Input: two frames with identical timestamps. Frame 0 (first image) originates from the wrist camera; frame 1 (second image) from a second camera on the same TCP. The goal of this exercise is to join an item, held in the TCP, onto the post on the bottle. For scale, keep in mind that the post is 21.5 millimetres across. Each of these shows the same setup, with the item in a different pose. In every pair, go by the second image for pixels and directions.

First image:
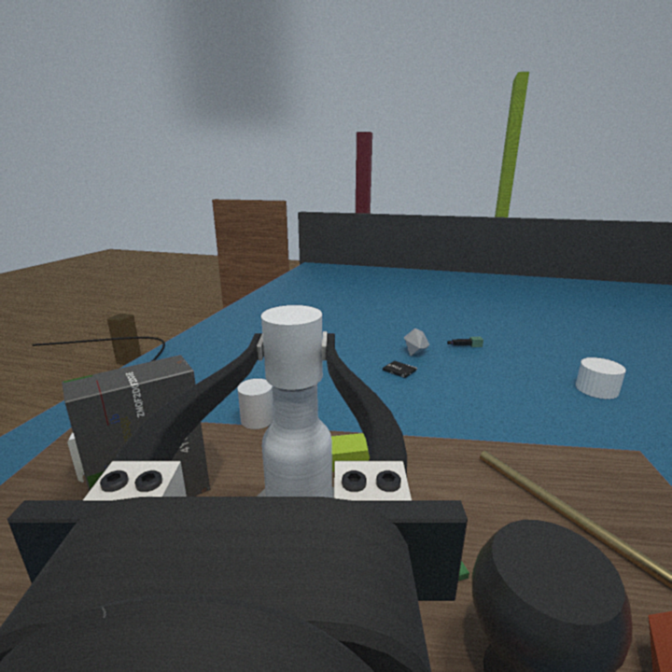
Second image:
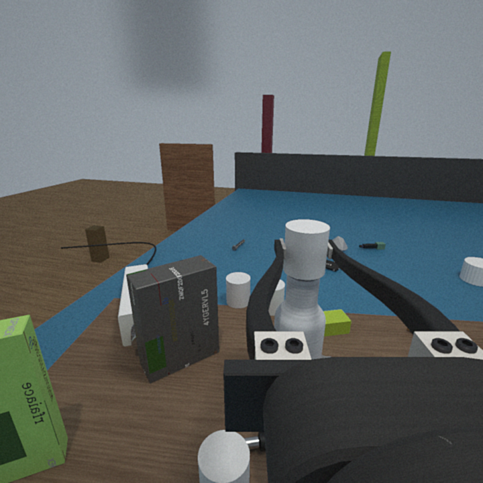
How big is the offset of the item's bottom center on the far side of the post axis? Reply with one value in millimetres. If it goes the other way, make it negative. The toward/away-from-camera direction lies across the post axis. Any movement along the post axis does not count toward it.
0.0
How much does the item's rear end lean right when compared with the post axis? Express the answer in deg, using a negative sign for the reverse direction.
0
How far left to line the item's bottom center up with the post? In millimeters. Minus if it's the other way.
0.0
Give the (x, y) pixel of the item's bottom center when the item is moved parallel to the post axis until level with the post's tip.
(303, 273)

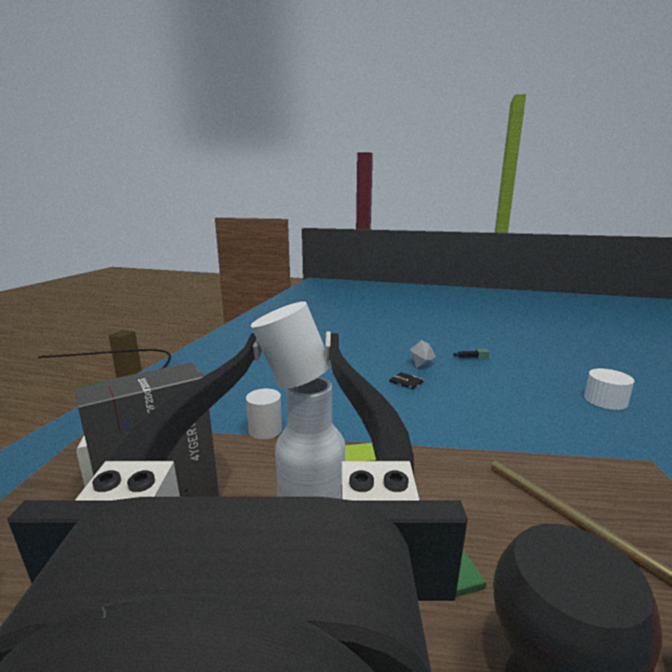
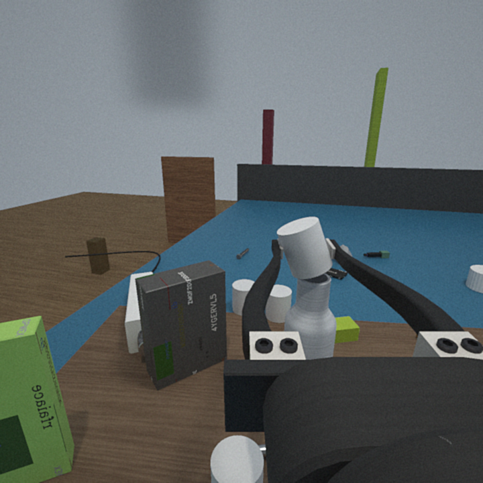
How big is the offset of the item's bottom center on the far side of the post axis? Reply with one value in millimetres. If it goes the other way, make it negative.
-0.7
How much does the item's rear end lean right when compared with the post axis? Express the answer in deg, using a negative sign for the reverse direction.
-21
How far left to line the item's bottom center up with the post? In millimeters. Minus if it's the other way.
-1.8
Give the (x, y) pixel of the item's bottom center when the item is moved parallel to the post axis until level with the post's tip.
(311, 277)

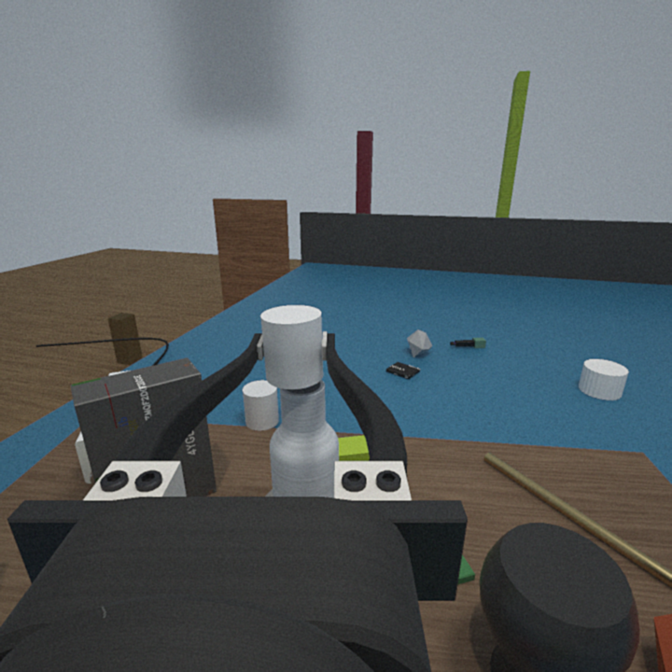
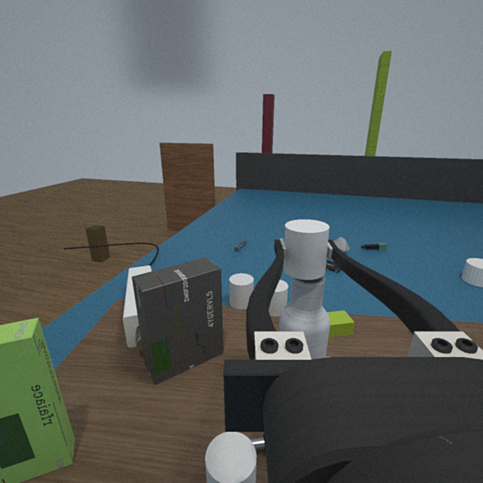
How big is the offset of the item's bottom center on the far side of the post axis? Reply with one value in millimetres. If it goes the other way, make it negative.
-1.6
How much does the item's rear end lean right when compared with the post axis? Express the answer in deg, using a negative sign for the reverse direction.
-1
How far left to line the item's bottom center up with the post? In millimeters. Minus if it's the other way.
-3.0
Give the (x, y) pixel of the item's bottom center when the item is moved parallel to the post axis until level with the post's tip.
(303, 277)
